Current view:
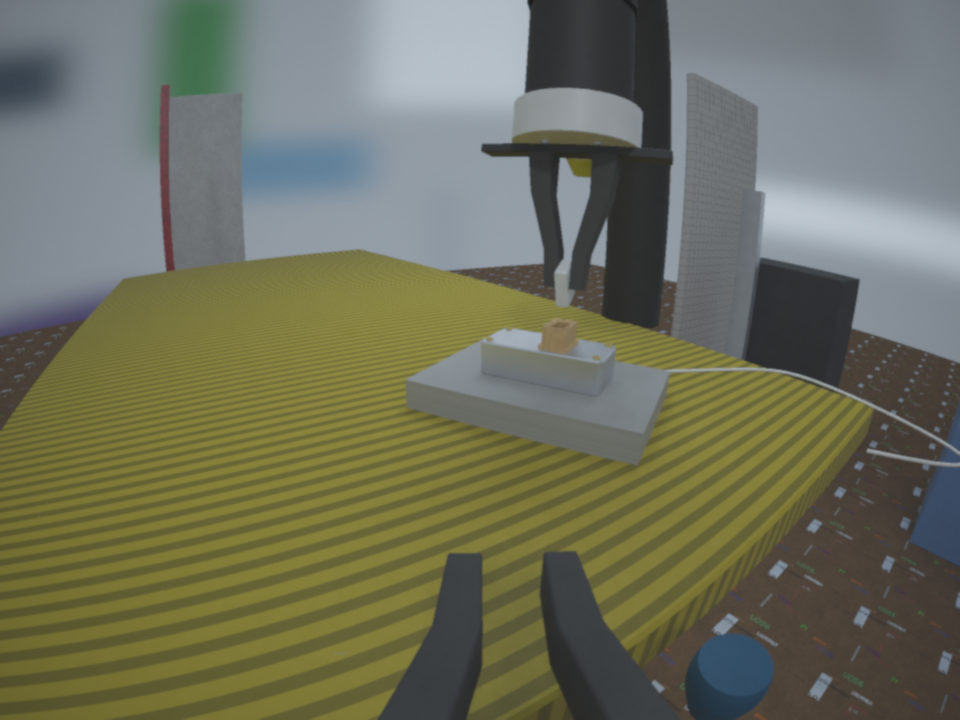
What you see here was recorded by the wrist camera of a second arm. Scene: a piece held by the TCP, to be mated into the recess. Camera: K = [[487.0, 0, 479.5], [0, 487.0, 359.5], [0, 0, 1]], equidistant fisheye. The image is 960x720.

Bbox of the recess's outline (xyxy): [549, 320, 570, 327]
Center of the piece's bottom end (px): [565, 300]
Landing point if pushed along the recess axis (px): [564, 322]
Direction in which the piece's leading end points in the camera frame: [0.13, 0.78, 0.61]
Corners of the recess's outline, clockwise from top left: [549, 325], [558, 320], [570, 321], [562, 327]
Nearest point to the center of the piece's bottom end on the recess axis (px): [561, 302]
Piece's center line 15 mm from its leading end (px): [564, 281]
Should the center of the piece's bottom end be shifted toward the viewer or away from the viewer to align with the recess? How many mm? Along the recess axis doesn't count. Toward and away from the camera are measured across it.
Hard to tell from this view: probably between 10 mm toward and 1 mm away. A closer look or another angle would help.
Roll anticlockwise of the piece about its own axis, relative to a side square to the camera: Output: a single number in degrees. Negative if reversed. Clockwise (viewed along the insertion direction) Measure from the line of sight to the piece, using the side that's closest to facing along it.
-16
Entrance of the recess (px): [560, 323]
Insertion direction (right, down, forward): [-0.02, 0.94, 0.33]
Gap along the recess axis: 15 mm
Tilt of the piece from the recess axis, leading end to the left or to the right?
Right
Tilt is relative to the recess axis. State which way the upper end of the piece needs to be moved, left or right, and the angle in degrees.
Right, 5 degrees
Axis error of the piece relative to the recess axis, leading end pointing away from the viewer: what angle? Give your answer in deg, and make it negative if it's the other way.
20
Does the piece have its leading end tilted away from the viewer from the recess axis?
Yes
